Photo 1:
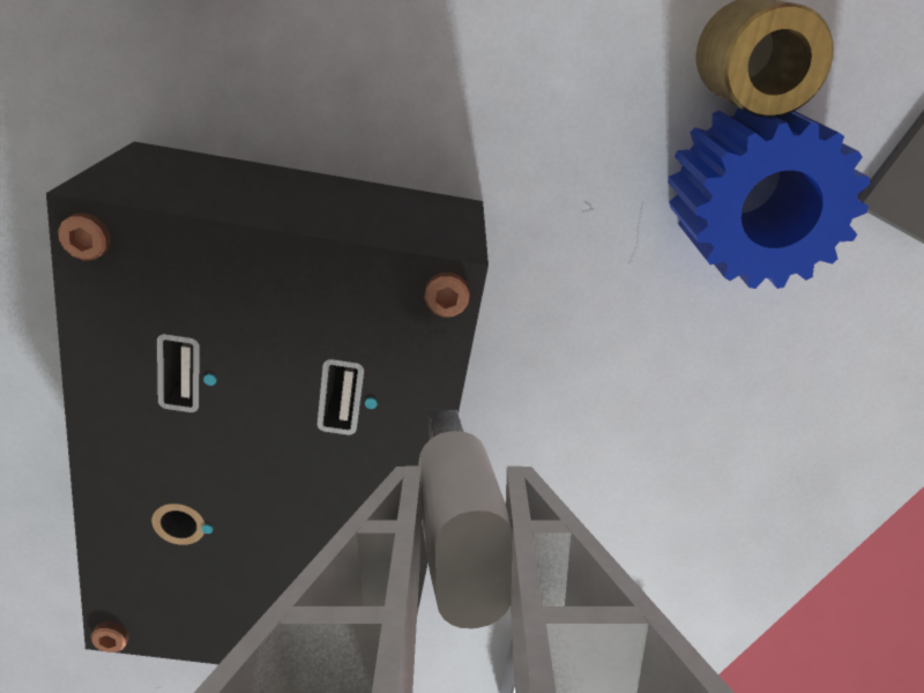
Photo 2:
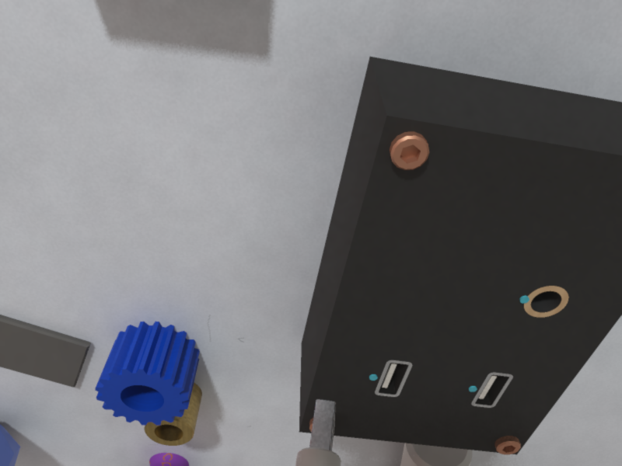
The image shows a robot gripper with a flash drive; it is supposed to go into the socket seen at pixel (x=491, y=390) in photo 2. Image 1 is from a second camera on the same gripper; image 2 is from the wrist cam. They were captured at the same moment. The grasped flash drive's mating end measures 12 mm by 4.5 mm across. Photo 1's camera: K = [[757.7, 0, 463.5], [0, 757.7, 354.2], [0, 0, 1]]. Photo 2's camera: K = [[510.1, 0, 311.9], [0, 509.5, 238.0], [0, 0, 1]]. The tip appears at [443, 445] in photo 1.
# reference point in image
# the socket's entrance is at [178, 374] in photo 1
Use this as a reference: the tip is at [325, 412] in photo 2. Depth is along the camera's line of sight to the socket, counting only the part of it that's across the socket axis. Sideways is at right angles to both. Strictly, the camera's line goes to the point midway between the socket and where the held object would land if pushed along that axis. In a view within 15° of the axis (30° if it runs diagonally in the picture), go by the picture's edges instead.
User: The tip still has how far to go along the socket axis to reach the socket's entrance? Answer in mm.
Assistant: 11 mm
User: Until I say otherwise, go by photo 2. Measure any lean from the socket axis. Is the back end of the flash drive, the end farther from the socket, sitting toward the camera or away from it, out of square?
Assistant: Away from it
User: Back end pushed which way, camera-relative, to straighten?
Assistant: Toward the camera.
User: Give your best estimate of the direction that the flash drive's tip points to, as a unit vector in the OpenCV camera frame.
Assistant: [0.14, -0.69, 0.71]
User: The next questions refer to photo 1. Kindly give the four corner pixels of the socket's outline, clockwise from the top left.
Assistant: [162, 339], [193, 343], [192, 407], [163, 403]
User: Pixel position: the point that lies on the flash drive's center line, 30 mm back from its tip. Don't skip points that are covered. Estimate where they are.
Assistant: [472, 560]
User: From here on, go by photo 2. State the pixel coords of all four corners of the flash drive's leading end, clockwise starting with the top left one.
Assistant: [316, 398], [335, 400], [334, 424], [316, 422]
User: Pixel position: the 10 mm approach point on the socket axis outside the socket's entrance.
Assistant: [503, 424]
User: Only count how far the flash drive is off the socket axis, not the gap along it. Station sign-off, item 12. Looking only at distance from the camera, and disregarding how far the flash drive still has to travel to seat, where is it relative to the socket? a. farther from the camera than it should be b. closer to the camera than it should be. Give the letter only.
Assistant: b
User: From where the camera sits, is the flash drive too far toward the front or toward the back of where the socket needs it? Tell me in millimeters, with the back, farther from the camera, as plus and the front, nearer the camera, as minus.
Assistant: -16 mm
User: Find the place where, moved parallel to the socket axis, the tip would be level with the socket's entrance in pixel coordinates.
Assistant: [325, 374]
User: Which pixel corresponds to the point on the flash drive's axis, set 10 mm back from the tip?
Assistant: [320, 454]
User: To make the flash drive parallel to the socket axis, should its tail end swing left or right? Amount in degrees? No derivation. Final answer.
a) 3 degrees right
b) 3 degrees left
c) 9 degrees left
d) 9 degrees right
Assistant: d
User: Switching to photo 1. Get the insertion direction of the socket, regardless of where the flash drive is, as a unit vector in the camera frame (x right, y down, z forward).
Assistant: [0.00, -0.47, 0.88]
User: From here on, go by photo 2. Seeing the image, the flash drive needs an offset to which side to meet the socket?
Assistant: The right
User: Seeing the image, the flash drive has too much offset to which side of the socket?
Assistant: The left
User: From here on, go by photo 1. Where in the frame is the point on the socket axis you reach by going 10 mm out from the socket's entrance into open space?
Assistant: [156, 406]
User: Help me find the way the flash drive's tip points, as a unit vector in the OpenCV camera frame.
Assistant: [-0.14, -0.34, 0.93]
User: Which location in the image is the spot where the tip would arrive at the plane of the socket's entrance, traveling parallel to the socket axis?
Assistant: [444, 407]
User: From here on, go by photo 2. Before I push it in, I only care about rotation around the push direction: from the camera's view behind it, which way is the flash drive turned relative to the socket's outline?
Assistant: Counterclockwise
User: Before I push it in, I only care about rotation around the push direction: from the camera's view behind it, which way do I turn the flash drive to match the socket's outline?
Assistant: Clockwise
